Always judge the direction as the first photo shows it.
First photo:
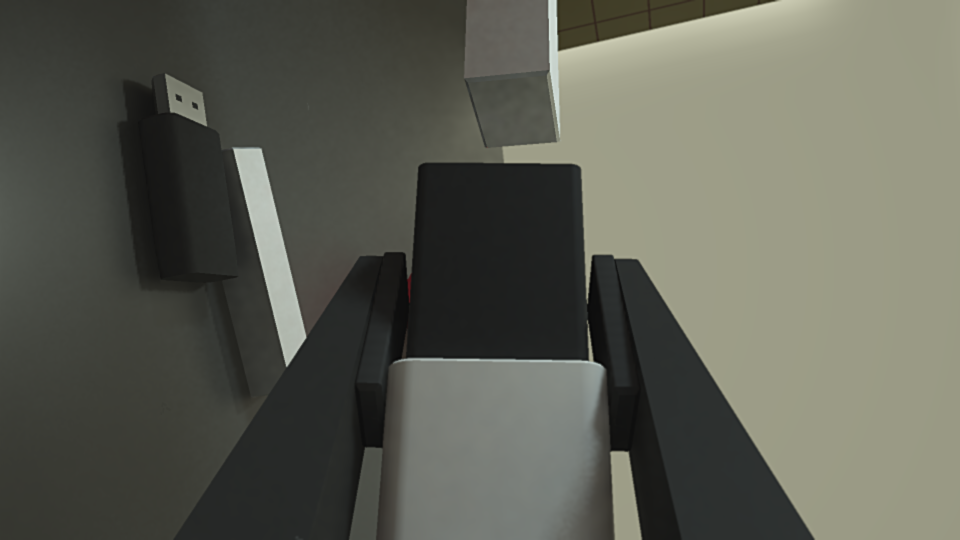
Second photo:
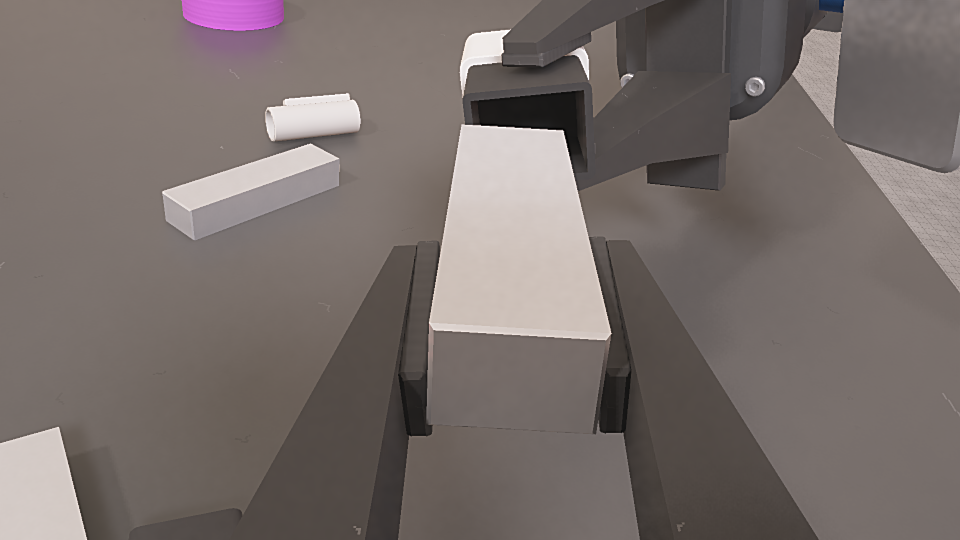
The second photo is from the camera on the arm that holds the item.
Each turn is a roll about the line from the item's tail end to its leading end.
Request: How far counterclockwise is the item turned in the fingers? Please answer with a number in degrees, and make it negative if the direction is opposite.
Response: 5.3
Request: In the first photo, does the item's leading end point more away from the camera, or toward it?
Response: toward
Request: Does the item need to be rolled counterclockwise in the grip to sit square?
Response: no
